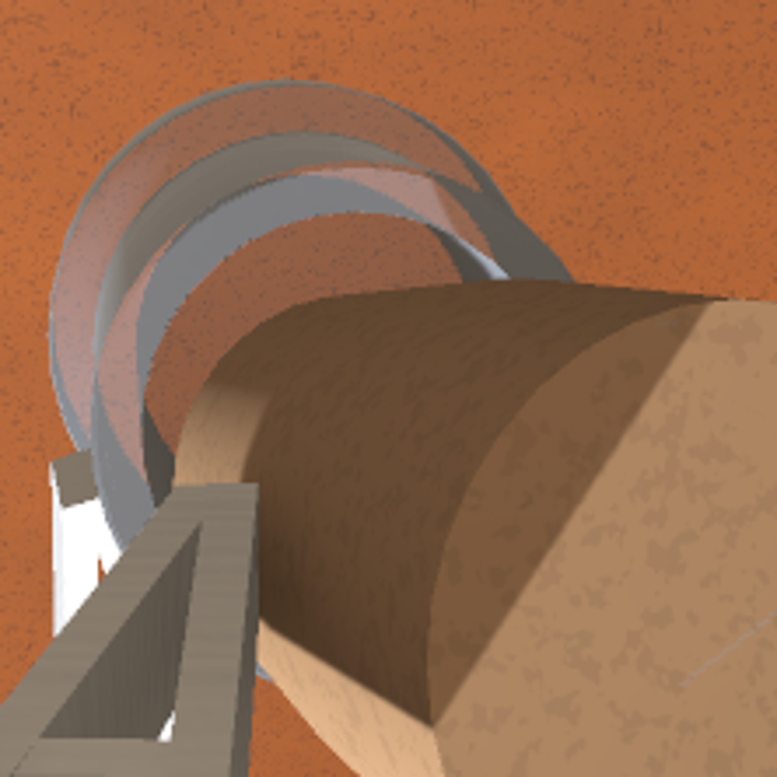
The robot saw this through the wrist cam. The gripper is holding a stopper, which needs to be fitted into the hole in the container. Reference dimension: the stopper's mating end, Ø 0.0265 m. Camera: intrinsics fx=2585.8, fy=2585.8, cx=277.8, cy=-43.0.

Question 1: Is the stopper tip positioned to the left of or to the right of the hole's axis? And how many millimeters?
Left, 1.7 mm
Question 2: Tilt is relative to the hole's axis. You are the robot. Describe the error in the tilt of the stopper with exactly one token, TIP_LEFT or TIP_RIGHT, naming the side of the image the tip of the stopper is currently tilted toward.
TIP_LEFT
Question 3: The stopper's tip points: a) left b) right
a
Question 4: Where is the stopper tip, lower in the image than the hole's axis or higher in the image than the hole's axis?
Lower
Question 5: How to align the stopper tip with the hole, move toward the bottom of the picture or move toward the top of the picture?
Up
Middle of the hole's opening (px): [356, 427]
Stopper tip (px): [348, 479]
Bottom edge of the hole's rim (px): [356, 643]
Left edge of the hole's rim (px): [141, 429]
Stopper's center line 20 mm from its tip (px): [497, 540]
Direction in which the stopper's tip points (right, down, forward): [-0.35, 0.04, 0.94]
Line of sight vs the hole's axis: 10.2°
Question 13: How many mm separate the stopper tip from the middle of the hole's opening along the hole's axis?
Unclear when looking along the axis: about 0 to 17 mm. A side view would settle it.
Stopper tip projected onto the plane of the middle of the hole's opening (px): [329, 444]
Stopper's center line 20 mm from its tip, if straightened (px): [384, 548]
